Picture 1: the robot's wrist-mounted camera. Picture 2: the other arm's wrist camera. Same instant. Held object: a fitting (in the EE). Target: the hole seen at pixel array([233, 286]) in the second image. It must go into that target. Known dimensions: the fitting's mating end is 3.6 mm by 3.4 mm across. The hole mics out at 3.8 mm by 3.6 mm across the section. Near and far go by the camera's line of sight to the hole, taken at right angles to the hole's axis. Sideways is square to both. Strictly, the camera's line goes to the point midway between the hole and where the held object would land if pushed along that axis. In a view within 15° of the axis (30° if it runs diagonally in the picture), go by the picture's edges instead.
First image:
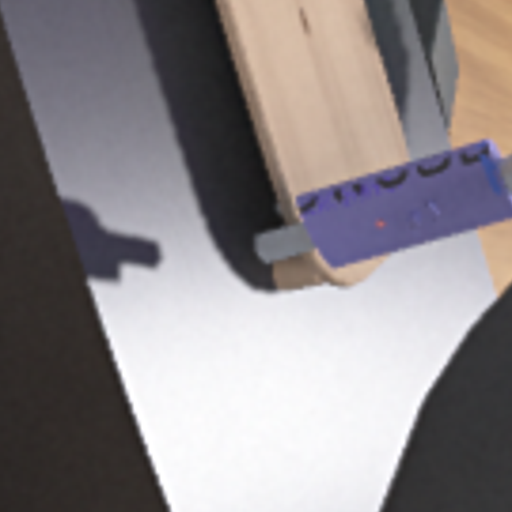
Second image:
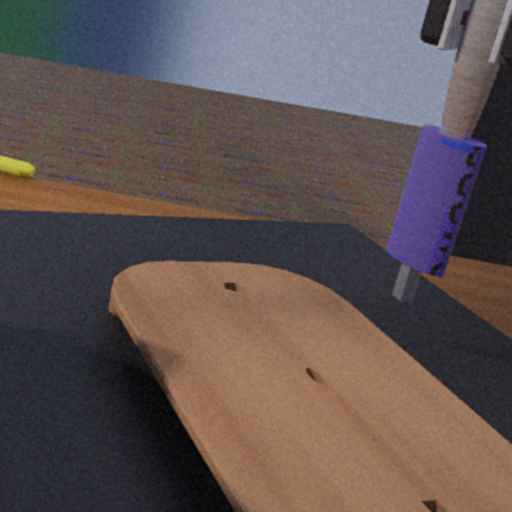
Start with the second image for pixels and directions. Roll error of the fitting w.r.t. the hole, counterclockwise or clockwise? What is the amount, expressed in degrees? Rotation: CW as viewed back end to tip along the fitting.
Unclear from this view: probably between 1° clockwise and 30° counterclockwise. I'd look again from closer, or from another side.
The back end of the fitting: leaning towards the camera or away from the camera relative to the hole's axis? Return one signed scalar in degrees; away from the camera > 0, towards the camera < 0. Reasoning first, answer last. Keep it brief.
If it were straight, the fitting would be seen about 68° from end-on
It's seen about 63° from end-on
Its back end leans 68 - 63 = 5° towards the camera, so its tip points away from the camera
So: -5
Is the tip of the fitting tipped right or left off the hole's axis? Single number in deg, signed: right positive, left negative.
1
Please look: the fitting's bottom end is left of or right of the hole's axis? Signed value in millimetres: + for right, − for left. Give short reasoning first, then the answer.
Tip at (402, 297), hole at (233, 286)
Gap along the axis ≈ 0.3 mm
Pushed straight in, it lands at (402, 299)
Its miss has a component of 165.7 px right
Scale that way ≈ 6.0 px/mm
Offset = 165.7 / 6.0 = 27.6 mm
So: 27.6
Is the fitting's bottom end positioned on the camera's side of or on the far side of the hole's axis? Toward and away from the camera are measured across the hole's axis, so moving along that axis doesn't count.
Far side
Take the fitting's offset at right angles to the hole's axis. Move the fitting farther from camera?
No
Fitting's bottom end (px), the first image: (261, 248)
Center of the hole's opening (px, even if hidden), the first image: (359, 201)
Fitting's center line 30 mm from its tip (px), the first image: (493, 181)
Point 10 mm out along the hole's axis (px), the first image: (425, 187)
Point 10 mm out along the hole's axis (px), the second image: (246, 234)
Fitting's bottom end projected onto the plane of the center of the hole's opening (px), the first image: (259, 248)
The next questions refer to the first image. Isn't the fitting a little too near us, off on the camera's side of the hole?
Yes
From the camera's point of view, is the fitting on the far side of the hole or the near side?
The near side
